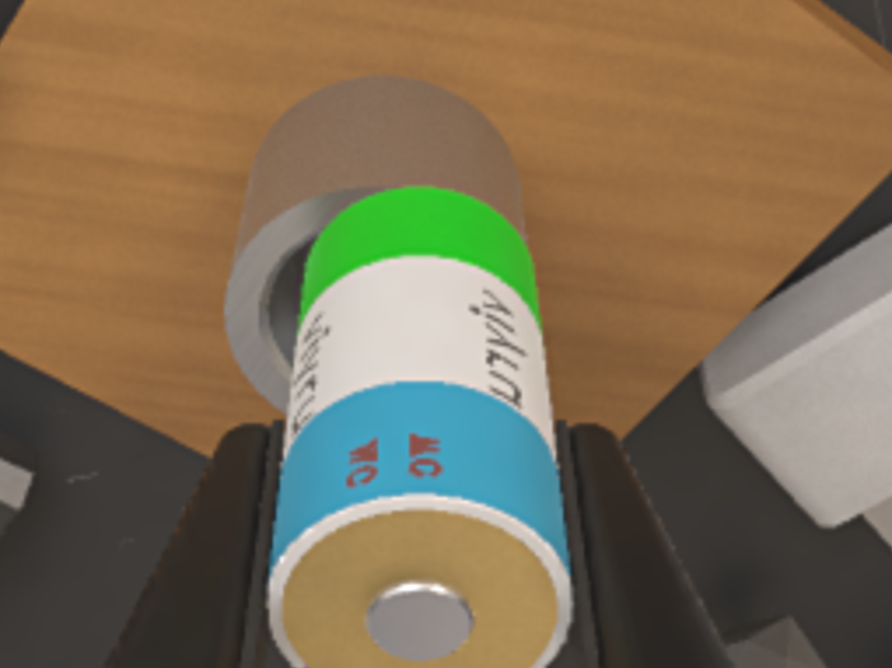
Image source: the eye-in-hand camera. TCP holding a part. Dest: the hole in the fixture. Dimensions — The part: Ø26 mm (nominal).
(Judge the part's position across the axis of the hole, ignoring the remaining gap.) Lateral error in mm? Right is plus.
5 mm

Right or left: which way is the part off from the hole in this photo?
It's off to the right.

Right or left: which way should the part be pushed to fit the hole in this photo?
It should be pushed to the left.

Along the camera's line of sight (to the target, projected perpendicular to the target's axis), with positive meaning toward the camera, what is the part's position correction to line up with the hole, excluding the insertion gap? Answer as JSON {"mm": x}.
{"mm": -10}

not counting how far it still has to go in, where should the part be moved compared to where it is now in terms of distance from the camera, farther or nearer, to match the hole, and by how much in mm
farther, 10 mm

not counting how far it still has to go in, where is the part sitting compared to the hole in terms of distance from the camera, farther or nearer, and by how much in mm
nearer, 10 mm
